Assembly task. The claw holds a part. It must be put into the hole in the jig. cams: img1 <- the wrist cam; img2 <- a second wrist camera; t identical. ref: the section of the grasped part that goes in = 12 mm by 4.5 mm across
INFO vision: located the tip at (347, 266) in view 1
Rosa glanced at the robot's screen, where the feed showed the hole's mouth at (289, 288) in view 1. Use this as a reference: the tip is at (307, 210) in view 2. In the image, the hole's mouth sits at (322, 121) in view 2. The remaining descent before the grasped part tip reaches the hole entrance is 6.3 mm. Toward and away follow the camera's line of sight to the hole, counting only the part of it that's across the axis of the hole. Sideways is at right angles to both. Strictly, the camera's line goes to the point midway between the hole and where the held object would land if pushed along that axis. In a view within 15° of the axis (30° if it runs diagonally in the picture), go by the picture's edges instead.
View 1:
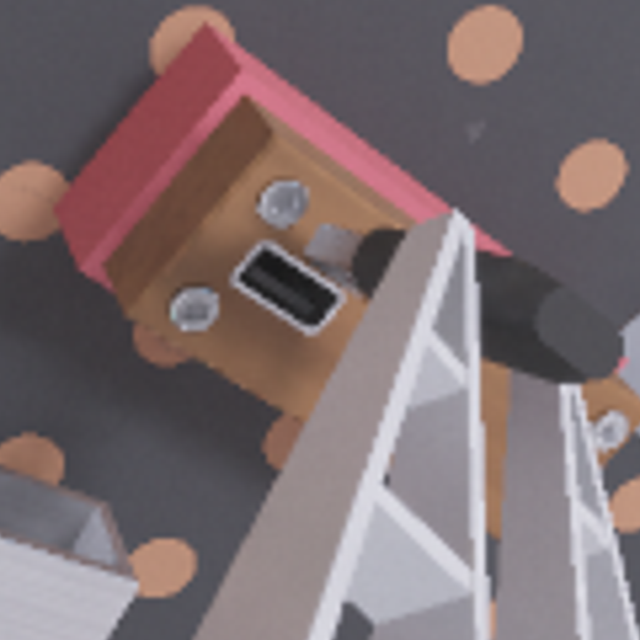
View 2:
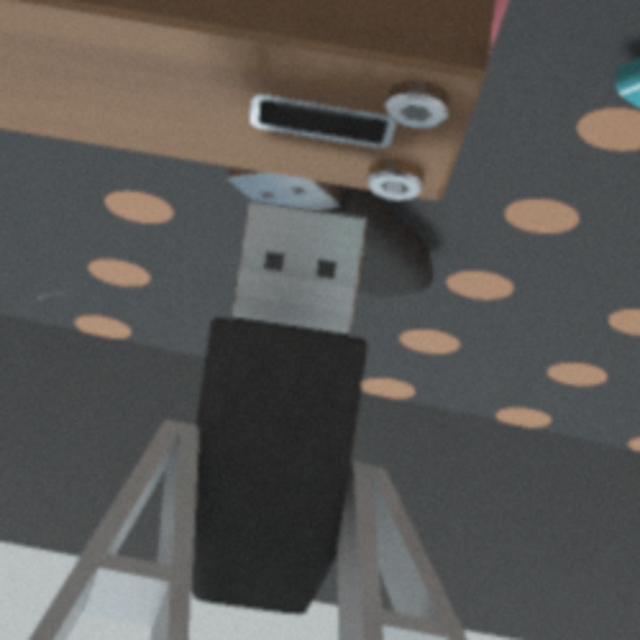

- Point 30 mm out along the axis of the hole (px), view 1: (380, 427)
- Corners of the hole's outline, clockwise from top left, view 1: (264, 244), (342, 297), (313, 330), (234, 279)
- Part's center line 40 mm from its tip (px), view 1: (576, 333)
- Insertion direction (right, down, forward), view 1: [-0.42, -0.46, 0.78]
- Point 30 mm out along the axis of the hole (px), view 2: (277, 406)
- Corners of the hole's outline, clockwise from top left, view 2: (259, 97), (389, 119), (383, 144), (257, 123)
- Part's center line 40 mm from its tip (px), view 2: (251, 597)
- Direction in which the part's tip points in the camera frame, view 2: [0.14, -0.99, -0.05]
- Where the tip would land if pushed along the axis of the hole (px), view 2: (316, 155)
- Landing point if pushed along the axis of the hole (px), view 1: (329, 241)

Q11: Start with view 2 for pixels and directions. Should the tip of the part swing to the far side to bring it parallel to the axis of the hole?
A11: Yes

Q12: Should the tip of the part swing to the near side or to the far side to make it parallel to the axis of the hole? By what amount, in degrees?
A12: Far side, 21 deg

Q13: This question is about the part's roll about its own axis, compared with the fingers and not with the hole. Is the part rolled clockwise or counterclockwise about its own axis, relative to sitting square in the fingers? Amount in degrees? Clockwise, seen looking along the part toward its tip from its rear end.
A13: Counterclockwise, 9 deg

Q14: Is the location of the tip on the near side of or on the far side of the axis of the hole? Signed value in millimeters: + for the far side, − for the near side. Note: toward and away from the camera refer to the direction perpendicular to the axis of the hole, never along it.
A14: +7

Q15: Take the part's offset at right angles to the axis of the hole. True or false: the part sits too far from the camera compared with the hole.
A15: True

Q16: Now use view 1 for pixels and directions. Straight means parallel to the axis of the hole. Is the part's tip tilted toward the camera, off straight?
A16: No.

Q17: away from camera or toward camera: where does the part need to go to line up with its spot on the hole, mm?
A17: away from camera, 2 mm

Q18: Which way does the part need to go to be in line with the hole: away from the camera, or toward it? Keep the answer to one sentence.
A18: It needs to go away from the camera.
